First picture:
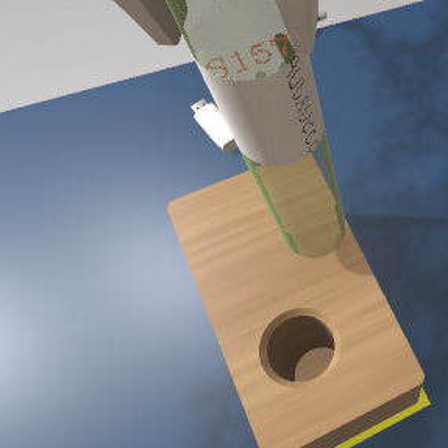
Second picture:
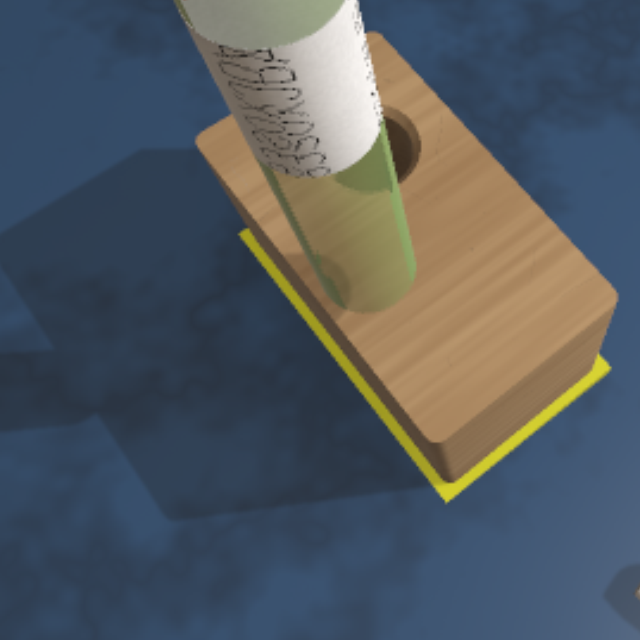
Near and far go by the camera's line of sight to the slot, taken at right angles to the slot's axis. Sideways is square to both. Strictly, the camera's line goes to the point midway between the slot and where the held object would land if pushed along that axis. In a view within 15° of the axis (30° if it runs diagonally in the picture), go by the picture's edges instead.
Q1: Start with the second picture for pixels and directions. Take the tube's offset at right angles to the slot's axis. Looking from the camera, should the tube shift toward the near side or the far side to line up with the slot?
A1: Far side

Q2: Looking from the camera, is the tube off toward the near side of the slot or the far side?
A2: Near side
